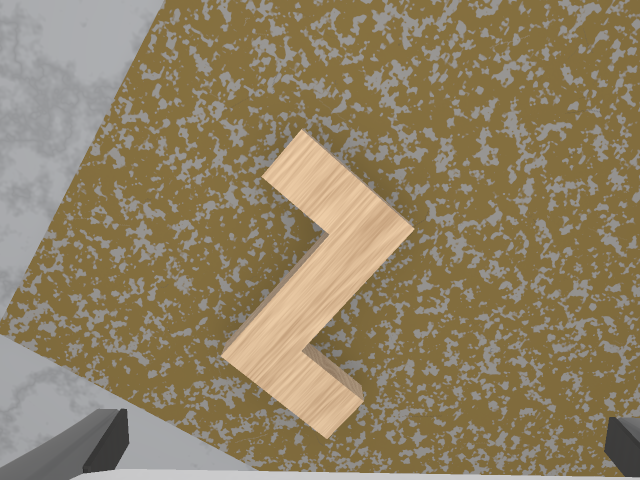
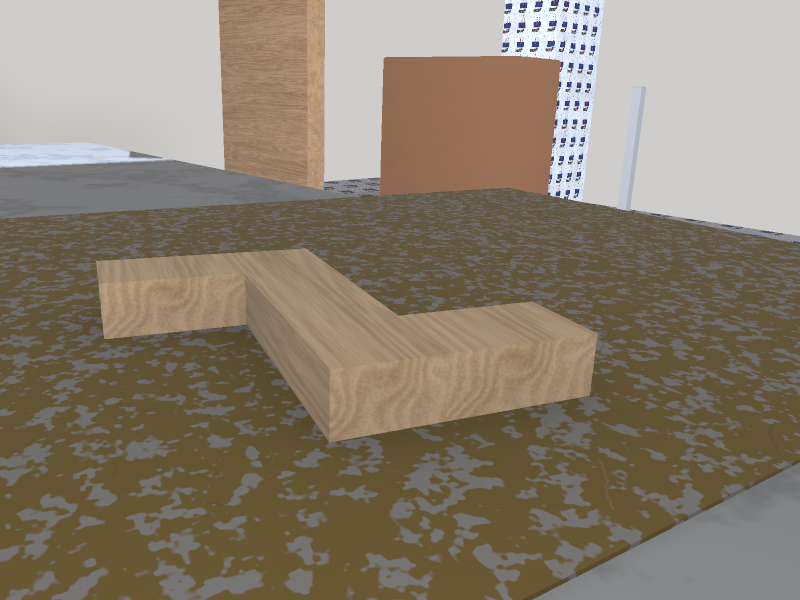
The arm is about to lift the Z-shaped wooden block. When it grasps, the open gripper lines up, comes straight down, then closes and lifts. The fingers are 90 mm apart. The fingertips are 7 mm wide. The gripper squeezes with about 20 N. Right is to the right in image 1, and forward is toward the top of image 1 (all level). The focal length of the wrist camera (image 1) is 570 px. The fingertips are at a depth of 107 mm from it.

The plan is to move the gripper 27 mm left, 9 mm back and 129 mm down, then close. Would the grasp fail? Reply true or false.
false

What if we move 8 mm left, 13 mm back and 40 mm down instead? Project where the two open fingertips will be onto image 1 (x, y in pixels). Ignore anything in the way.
(151, 387) and (494, 393)
